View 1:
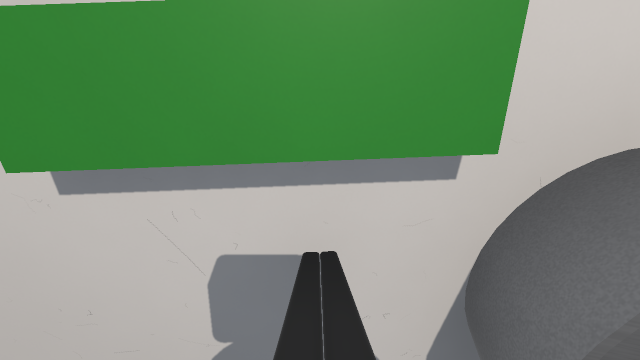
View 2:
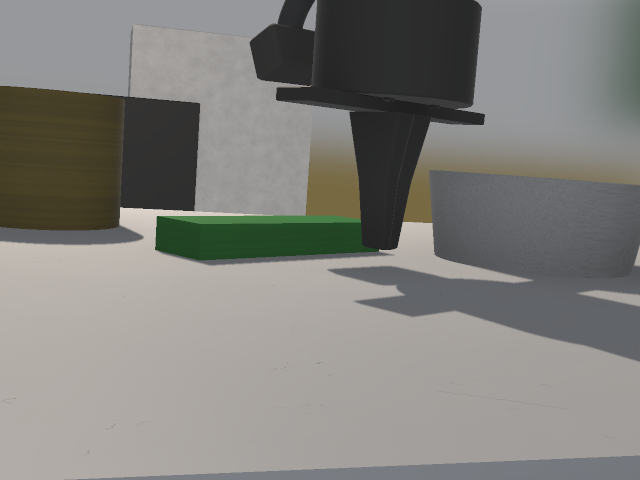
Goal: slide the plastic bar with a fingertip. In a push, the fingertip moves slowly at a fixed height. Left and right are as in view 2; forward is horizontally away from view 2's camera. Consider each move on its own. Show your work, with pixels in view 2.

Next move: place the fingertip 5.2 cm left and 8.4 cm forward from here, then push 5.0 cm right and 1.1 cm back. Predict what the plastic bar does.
Center of mass: (276, 235)
Path: (281, 225) to (366, 232)
Looking along the push, its line passes 5.2 cm left of the center of mass.
Pushing on the left turns it clockwise.
Answer: It slides, and turns clockwise by about 20° (seen from above).

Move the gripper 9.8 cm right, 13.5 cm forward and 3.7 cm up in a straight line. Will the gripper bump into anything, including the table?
Path of the gripper's tip: (379, 248) to (517, 179)
Height above the table: 0.9 cm to 4.6 cm
After 4.3 cm, a finger hits the pan at (449, 171).
Answer: Yes

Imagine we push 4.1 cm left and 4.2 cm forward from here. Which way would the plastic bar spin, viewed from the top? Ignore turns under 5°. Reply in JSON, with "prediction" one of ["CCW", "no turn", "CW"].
Center of mass: (276, 235)
Path: (379, 248) to (298, 234)
Looking along the push, its line passes 1.6 cm right of the center of mass.
Pushing on the right turns it counterclockwise.
Answer: {"prediction": "CCW"}

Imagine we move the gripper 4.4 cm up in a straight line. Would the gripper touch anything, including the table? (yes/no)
Path of the gripper's tip: (379, 248) to (386, 157)
Height above the table: 0.9 cm to 5.3 cm
Nothing is in the way.
Answer: no

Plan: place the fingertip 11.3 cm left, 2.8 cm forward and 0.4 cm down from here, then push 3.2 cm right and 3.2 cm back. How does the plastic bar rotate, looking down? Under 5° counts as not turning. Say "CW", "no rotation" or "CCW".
Center of mass: (276, 235)
Path: (158, 235) to (210, 246)
Looking along the push, its line passes 4.6 cm right of the center of mass.
Pushing on the right turns it counterclockwise.
Answer: CCW

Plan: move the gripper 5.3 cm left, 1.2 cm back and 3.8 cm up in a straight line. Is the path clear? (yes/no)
Path of the gripper's tip: (379, 248) to (275, 161)
Height above the table: 0.9 cm to 4.7 cm
Nothing is in the way.
Answer: yes

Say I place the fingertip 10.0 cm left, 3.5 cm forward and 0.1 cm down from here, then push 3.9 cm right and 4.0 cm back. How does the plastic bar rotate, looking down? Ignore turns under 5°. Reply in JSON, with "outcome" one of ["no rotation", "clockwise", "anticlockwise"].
Center of mass: (276, 235)
Path: (186, 229) to (253, 242)
Looking along the push, its line passes 3.1 cm right of the center of mass.
Pushing on the right turns it counterclockwise.
Answer: {"outcome": "anticlockwise"}

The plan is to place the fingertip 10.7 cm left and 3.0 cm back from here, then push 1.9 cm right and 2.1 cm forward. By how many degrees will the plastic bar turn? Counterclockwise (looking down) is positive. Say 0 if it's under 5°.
Center of mass: (276, 235)
Path: (146, 239) to (195, 237)
Looking along the push, its line passes 0.1 cm left of the center of mass.
That leaves almost no lever to turn it.
Answer: 0
